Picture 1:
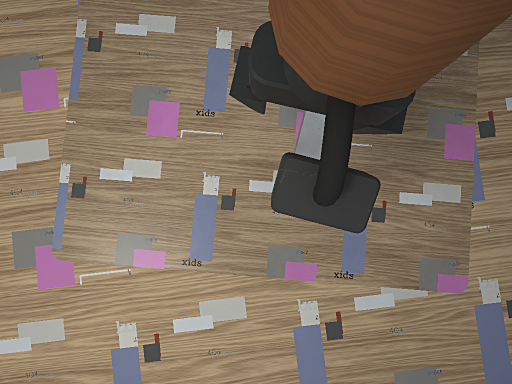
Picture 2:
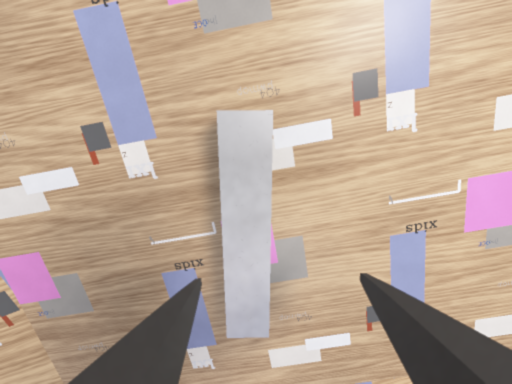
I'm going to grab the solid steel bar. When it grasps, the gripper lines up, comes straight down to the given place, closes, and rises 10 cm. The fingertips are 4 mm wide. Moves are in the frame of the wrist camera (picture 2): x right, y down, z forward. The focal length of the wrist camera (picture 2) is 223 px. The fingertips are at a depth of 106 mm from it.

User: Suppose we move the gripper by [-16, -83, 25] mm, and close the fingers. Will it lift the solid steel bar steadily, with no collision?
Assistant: No
